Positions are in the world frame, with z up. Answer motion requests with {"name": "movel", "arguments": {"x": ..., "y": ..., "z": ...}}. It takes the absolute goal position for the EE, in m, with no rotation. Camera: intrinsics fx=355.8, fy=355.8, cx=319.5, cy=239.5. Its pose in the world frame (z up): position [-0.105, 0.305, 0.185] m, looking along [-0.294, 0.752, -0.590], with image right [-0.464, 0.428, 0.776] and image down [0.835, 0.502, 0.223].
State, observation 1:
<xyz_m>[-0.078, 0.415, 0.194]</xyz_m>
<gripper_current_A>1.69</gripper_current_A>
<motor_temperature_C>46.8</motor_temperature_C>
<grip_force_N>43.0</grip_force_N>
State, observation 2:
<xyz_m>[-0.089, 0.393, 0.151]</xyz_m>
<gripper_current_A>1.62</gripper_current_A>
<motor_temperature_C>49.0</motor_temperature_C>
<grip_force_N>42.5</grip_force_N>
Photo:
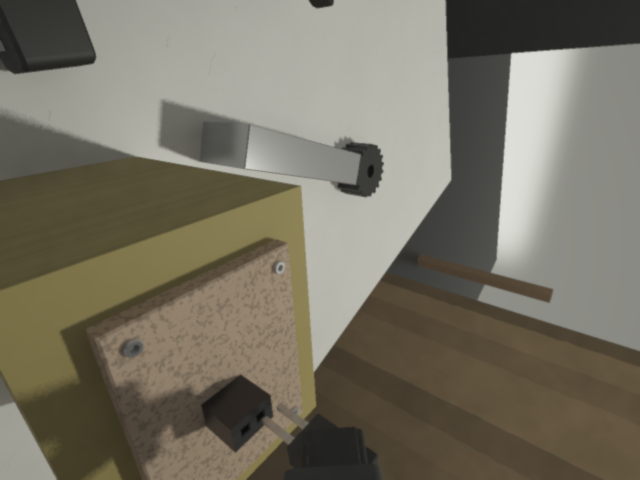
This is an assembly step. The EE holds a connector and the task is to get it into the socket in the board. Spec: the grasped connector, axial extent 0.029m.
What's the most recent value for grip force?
42.5 N

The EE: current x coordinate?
-0.089

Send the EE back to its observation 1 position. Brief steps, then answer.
Now at [-0.089, 0.393, 0.151]
Move by [0.011, 0.022, 0.043]
x: -0.089 + 0.011 = -0.078
y: 0.393 + 0.022 = 0.415
z: 0.151 + 0.043 = 0.194
So: {"name": "movel", "arguments": {"x": -0.078, "y": 0.415, "z": 0.194}}
